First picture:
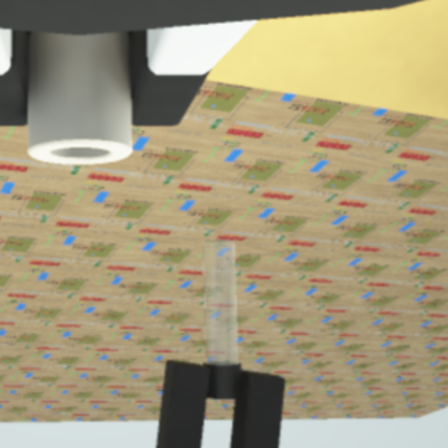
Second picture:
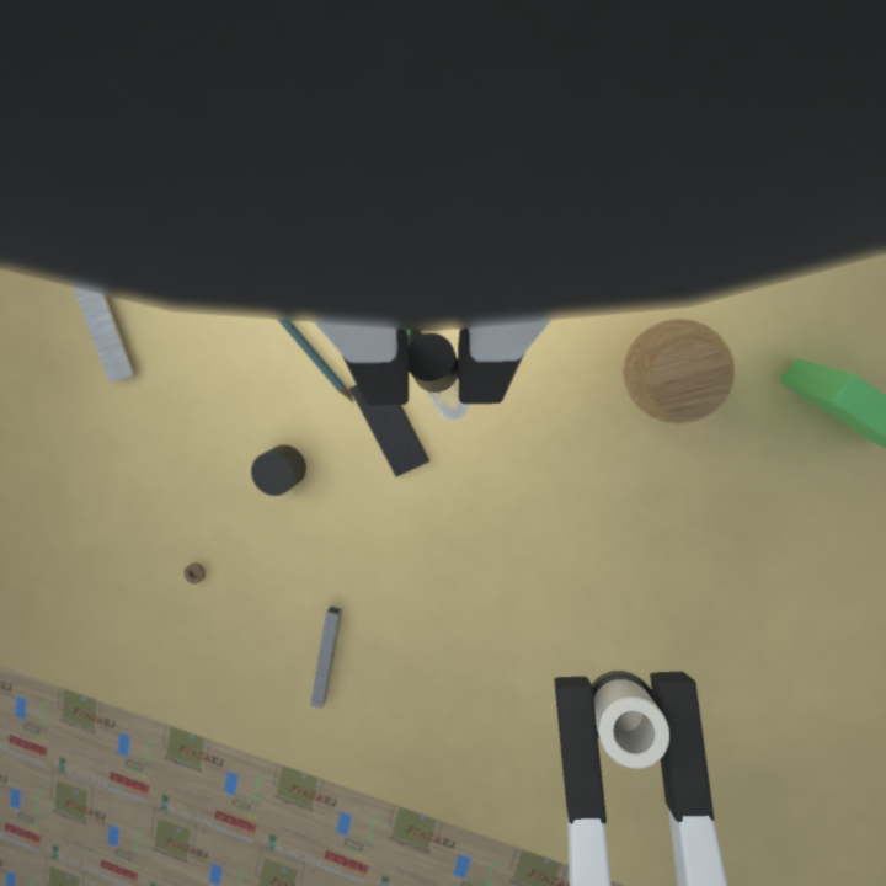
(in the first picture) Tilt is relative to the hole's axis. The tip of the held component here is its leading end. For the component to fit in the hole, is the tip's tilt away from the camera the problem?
No

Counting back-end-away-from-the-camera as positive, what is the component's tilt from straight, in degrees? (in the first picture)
2 degrees

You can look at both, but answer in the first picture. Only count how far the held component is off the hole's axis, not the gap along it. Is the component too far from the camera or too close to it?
Too far from the camera, by 88.9 mm.

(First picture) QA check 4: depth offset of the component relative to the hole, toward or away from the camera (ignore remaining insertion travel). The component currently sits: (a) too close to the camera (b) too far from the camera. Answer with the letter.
b

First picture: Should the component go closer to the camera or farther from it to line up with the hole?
Closer

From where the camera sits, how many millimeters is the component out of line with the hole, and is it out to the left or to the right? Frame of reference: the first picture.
27.4 mm, to the right

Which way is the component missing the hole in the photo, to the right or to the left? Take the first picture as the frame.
It's missing it to the right.

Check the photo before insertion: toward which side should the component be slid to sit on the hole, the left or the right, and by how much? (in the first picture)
The left, 27.4 mm
